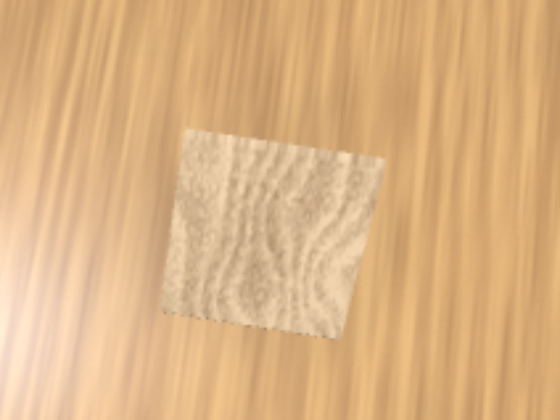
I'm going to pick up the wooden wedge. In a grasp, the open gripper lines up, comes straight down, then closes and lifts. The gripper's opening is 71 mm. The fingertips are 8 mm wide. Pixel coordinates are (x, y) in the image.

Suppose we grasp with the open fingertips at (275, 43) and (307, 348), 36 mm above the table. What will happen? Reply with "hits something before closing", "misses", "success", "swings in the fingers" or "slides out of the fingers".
misses
